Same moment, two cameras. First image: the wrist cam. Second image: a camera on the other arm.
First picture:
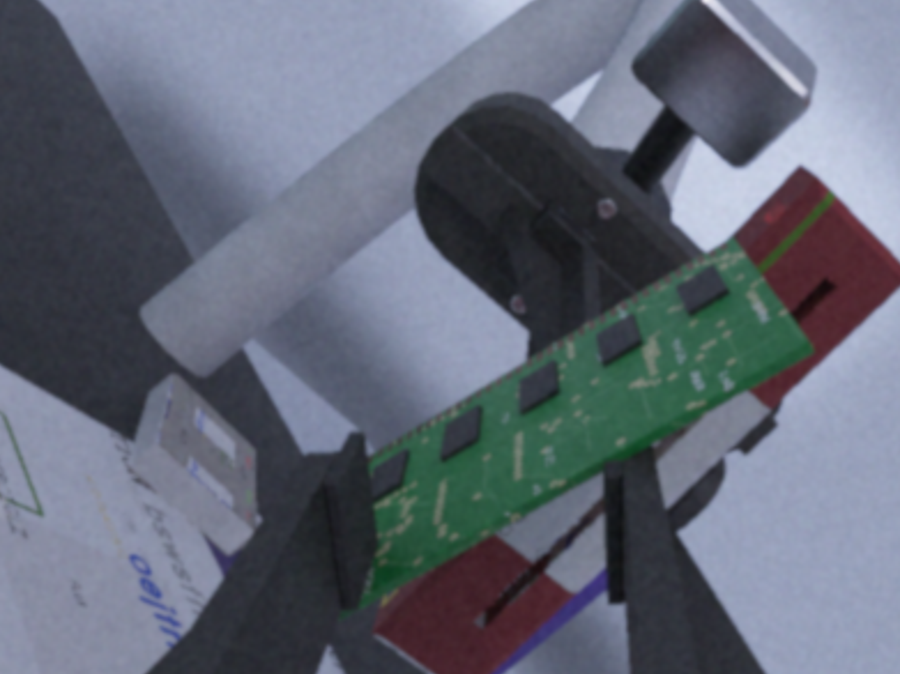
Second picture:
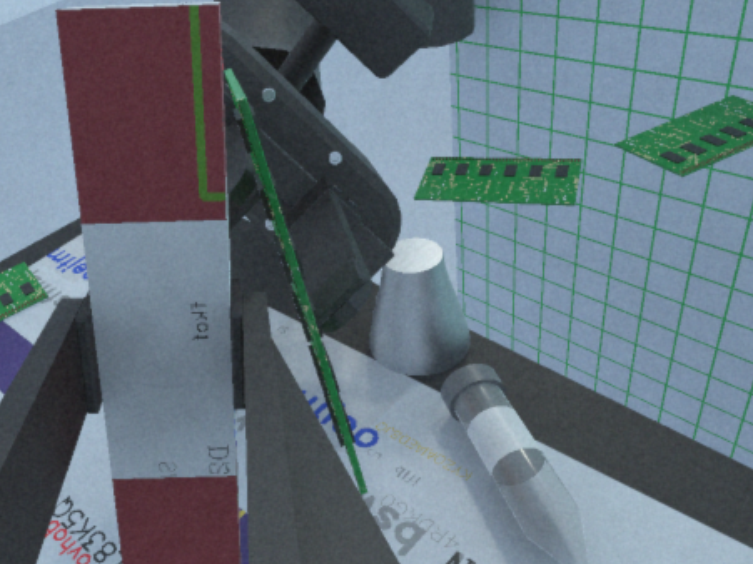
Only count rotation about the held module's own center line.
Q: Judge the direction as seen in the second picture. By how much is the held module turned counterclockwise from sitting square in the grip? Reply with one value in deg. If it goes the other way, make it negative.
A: -30
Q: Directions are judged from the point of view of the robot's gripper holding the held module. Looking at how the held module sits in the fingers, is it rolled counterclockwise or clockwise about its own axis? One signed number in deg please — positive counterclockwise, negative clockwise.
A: +30
